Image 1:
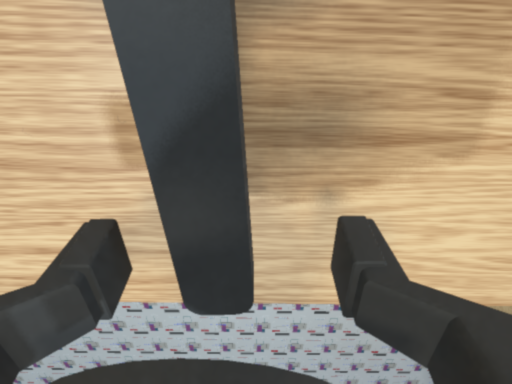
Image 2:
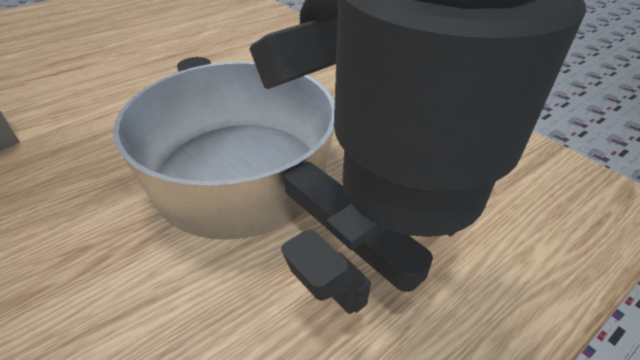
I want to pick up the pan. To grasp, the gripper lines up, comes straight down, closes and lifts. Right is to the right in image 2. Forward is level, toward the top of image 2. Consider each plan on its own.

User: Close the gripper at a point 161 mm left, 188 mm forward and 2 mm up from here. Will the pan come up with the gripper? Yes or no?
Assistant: No

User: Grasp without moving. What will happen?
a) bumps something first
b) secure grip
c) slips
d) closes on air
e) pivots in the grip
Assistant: e
